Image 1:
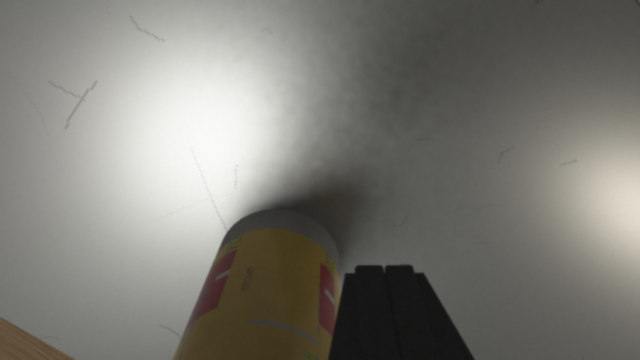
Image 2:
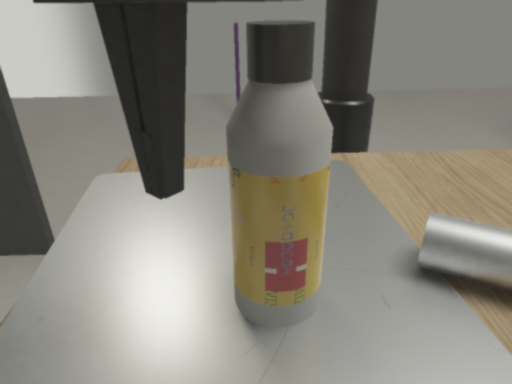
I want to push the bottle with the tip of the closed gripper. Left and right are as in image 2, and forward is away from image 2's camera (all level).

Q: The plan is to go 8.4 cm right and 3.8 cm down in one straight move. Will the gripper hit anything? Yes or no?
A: Yes
